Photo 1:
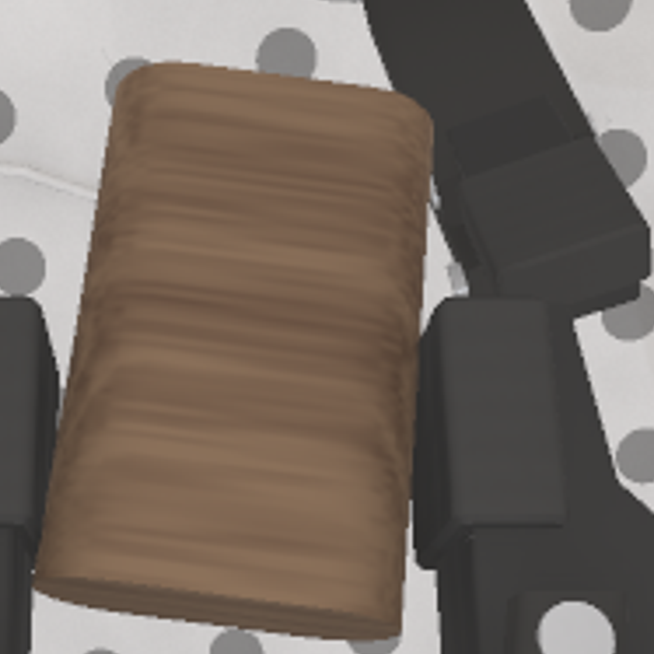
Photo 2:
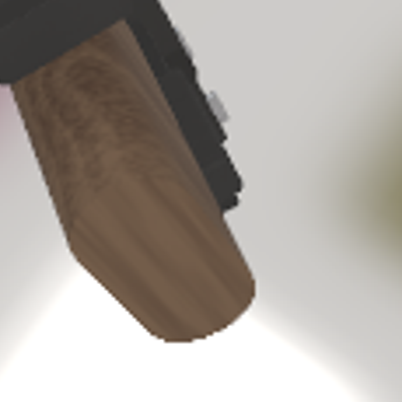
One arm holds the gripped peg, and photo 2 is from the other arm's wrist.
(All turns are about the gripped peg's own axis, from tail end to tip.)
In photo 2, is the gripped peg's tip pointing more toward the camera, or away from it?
toward
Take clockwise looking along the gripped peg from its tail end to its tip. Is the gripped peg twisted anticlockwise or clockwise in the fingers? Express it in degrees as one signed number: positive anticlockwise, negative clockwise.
-3
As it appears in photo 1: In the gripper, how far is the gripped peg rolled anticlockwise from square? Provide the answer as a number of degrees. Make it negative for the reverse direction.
-3
